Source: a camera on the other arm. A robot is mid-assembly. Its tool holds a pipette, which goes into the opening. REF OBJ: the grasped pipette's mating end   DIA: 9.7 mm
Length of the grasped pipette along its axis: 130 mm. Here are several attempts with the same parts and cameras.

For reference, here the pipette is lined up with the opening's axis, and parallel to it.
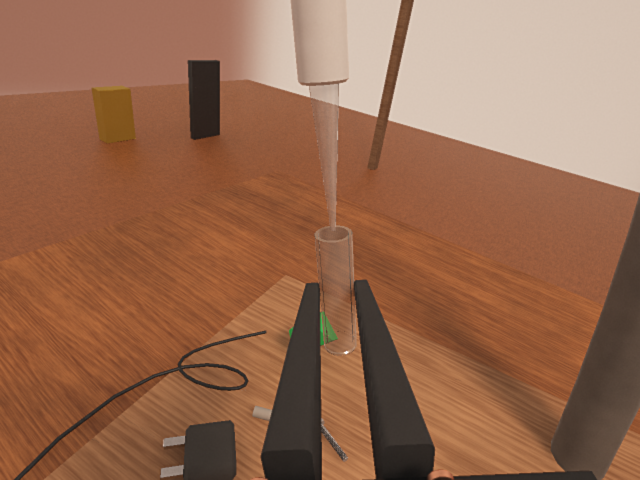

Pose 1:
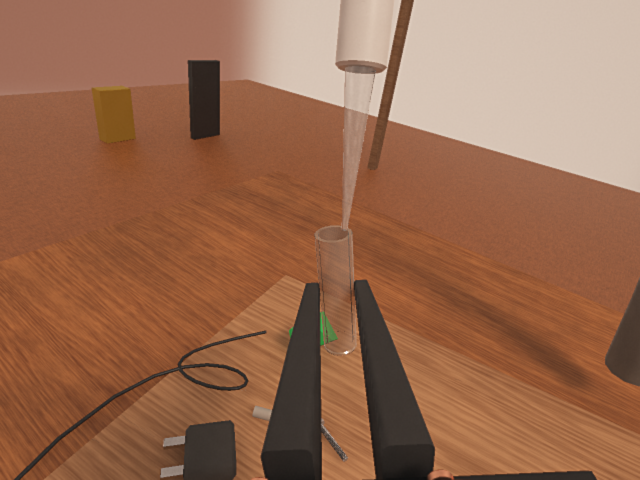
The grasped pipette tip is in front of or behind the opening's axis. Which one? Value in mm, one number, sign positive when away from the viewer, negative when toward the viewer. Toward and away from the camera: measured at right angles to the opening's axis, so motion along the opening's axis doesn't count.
-11.3
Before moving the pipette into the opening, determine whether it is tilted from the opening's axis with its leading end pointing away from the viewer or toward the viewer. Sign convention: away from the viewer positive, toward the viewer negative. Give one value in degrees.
-14
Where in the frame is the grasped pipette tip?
(344, 230)
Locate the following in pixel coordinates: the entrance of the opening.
(333, 233)
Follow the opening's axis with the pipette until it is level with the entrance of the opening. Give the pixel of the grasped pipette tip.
(345, 247)

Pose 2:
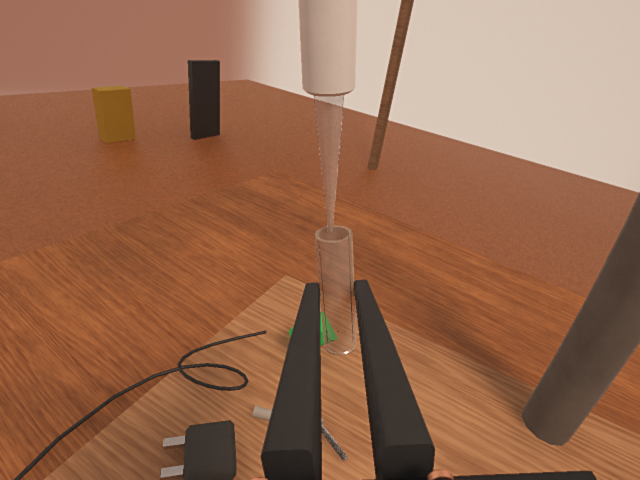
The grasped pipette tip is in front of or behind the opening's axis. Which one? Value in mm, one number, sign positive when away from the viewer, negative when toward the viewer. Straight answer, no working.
2.2
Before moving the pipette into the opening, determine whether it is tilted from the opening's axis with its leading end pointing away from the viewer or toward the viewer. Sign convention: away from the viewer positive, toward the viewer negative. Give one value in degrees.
8
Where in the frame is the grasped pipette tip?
(330, 230)
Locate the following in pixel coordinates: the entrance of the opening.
(333, 233)
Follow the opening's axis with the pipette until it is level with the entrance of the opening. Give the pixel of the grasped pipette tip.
(330, 231)

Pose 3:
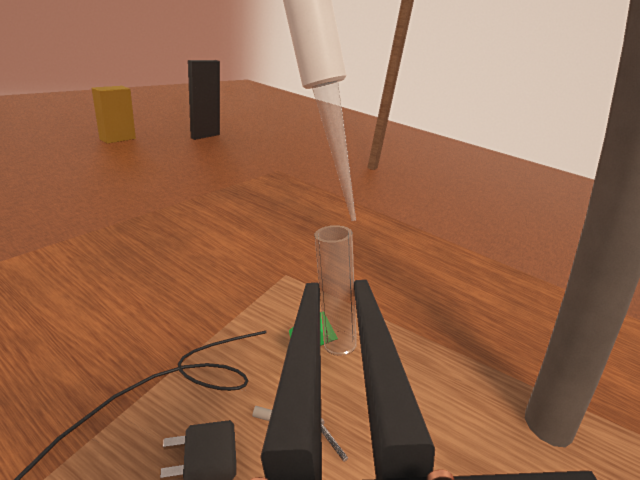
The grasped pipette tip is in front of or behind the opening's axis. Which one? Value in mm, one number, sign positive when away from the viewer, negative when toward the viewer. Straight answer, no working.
9.6
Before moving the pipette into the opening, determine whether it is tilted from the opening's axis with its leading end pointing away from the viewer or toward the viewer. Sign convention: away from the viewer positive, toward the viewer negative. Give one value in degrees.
-9
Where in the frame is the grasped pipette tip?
(353, 220)
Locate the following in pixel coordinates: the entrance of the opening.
(333, 233)
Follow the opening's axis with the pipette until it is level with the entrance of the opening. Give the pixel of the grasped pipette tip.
(353, 221)
